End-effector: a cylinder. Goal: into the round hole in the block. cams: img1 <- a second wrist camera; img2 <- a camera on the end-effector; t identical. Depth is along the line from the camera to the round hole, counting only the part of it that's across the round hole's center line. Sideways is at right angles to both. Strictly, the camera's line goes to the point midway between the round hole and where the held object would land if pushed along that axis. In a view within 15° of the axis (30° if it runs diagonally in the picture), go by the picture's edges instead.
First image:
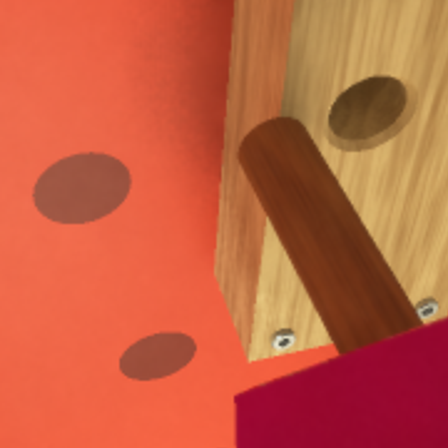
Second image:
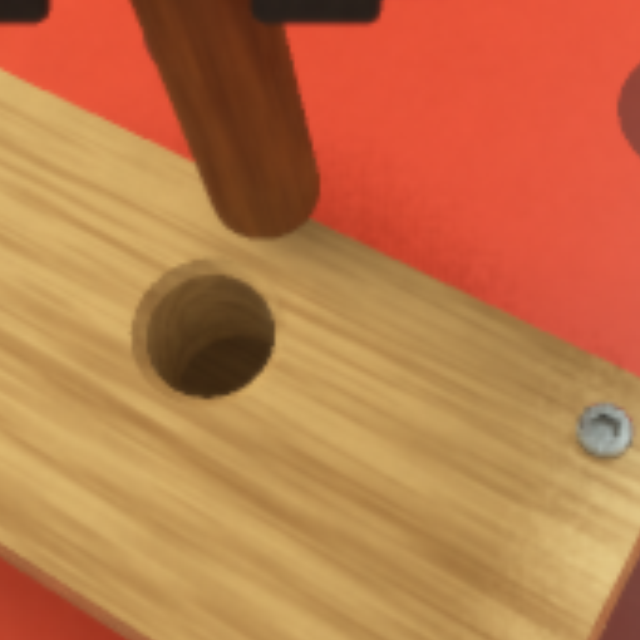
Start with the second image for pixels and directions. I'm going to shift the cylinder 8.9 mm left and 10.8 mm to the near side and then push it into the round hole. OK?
No. Swing the cylinder's back end 2.6° to the far side, pivoting on its tip. Then make that move, and push it straight in.
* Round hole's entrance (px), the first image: (371, 114)
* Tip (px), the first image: (272, 146)
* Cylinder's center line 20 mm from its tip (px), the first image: (332, 253)
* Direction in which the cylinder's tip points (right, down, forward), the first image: [-0.31, -0.71, 0.63]
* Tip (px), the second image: (264, 187)
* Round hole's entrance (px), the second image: (208, 330)
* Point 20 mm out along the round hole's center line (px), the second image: (164, 233)
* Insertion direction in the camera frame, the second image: [0.19, 0.48, 0.85]
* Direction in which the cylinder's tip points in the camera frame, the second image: [0.19, 0.44, 0.88]
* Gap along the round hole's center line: 0.4 mm
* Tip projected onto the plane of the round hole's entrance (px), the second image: (265, 189)
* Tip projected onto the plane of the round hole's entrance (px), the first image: (272, 144)
